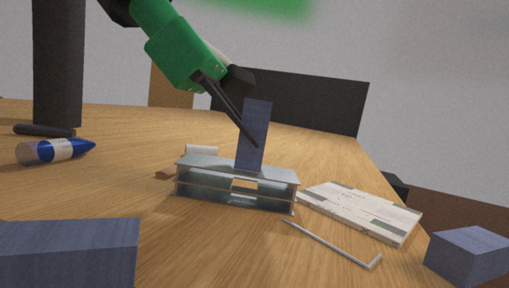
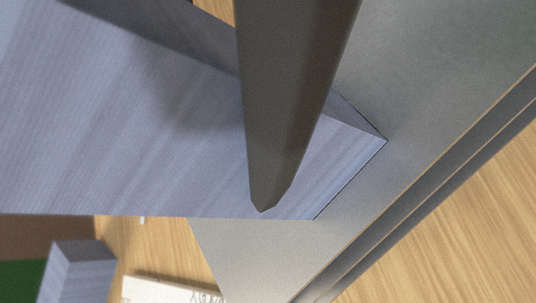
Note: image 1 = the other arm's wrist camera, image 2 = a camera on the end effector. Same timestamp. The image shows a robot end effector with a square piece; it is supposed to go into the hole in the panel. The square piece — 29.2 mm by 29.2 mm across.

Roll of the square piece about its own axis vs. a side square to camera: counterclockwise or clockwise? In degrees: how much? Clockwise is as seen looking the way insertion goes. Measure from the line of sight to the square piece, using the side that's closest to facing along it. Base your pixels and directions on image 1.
Clockwise, 1 degree

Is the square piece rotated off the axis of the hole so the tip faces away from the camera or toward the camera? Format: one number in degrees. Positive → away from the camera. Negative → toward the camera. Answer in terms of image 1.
0
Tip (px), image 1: (247, 167)
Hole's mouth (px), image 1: (247, 167)
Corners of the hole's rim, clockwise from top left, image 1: (236, 162), (260, 166), (260, 173), (233, 168)
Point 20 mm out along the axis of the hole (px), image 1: (250, 150)
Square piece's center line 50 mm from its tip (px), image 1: (254, 123)
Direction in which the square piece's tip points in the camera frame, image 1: [-0.17, 0.97, 0.17]
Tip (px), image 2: (315, 145)
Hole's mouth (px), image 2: (316, 145)
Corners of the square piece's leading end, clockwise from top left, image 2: (319, 74), (387, 141), (311, 220), (260, 149)
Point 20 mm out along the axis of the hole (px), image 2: (270, 131)
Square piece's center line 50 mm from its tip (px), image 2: (160, 99)
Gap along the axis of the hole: 0 mm
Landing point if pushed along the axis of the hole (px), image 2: (316, 145)
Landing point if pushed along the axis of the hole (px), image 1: (247, 167)

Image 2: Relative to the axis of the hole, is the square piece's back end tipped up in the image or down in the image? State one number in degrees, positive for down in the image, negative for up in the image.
0
